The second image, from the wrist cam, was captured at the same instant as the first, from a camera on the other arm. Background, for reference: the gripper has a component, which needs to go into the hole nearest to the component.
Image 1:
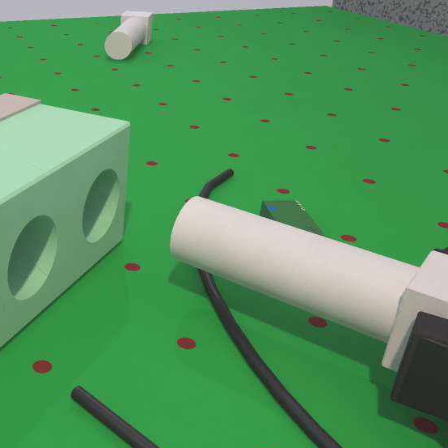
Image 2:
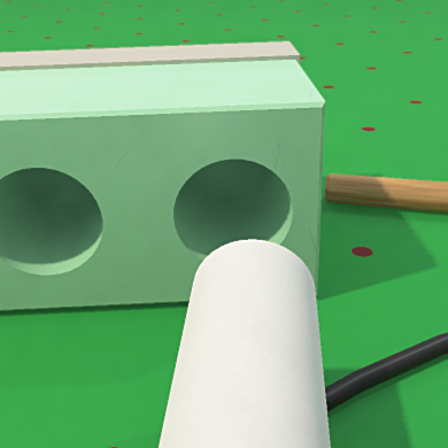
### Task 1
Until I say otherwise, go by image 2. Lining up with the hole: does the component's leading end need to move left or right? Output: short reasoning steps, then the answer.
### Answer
Leading end at (253,293), hole at (233,214)
Gap along the axis ≈ 35.2 mm
Pushed straight in, it lands at (238,214)
Its miss has a component of 5.3 px right
Scale that way ≈ 4.01 px/mm
Offset = 5.3 / 4.01 = 1.3 mm
Final answer: left
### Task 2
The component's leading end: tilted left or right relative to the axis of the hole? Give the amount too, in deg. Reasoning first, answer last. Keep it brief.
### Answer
Leading end at (253,293)
30 mm back along its center line: (247,400)
If it were straight, that would be at (273,399)
The difference has a component of 25.9 px left
At about 6.32 px/mm, that's 25.9 / 6.32 = 4.1 mm
Its tail end leans asin(4.1 / 30) = 8° that way, so its leading end points right
Final answer: right, 8 degrees
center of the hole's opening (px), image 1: (101,205)
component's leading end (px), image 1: (187,228)
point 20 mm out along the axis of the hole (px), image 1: (148,218)
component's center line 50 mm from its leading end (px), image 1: (326,278)
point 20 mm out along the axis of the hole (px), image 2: (240,255)
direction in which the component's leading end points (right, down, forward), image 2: [0.10, -0.40, 0.91]
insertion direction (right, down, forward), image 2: [-0.04, -0.39, 0.92]
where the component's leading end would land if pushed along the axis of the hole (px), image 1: (103,204)
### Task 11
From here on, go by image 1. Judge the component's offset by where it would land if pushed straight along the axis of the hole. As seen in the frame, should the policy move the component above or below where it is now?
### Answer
Below
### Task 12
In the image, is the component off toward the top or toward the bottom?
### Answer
Top
